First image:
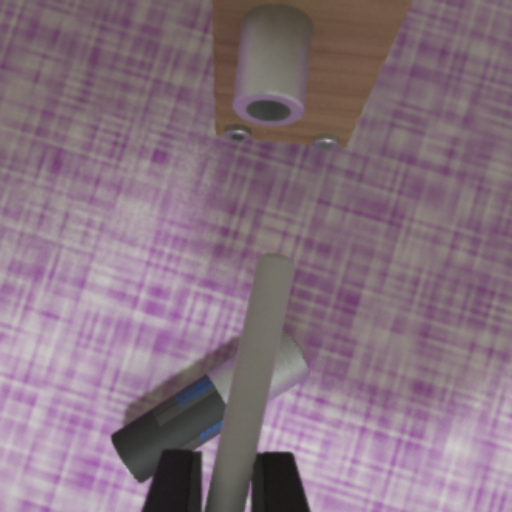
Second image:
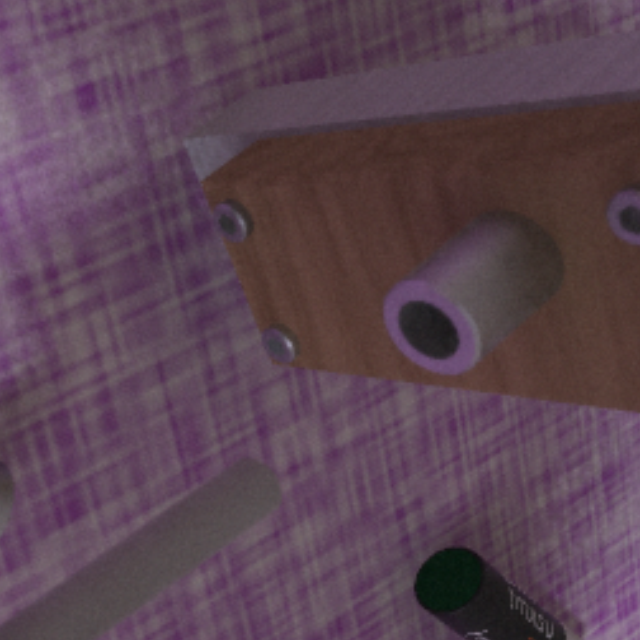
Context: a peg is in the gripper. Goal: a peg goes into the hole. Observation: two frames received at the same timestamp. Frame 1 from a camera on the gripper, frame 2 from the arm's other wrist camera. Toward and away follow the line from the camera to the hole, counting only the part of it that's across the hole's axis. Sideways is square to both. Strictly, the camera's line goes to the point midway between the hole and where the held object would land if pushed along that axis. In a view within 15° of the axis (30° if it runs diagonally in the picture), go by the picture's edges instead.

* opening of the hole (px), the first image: (268,111)
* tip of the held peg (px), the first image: (277,256)
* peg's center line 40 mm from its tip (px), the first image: (229,486)
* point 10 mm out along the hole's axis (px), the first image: (262,169)
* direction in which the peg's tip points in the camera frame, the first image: [0.21, -0.98, 0.07]
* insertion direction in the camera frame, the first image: [0.11, -0.99, 0.07]
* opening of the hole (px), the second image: (428,330)
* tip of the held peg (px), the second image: (264,479)
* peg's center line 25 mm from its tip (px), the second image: (88,604)
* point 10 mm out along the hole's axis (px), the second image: (367,382)
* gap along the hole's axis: 23.2 mm
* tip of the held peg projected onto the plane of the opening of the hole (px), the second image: (403,359)
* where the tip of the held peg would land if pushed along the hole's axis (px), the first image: (291,126)
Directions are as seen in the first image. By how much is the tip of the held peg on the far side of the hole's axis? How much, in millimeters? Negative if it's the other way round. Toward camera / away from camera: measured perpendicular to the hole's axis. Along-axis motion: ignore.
4.9
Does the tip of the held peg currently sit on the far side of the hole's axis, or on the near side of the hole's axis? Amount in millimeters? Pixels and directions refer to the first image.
far side, 4.9 mm
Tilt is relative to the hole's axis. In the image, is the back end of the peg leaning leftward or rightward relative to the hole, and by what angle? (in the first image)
Leftward, 6°
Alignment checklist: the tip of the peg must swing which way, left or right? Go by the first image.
left
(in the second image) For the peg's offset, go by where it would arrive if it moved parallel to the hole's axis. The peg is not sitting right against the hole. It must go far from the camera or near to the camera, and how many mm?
Near to the camera, by 6.4 mm.
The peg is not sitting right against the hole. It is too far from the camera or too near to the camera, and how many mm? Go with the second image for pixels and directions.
Too far from the camera, by 6.4 mm.
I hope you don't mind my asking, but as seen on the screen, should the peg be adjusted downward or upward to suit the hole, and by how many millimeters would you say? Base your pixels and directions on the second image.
Upward, 0.7 mm
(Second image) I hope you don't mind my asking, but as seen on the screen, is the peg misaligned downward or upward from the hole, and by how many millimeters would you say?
Downward, 0.7 mm
